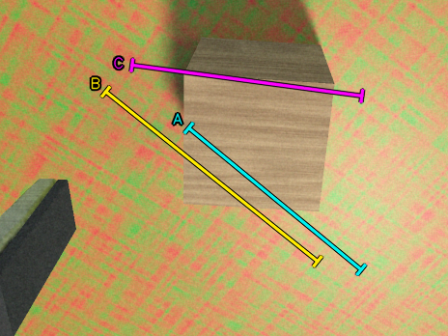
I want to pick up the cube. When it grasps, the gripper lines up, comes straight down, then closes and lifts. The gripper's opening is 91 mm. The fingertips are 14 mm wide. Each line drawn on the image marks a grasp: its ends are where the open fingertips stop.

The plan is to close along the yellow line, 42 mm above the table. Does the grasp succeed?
No.
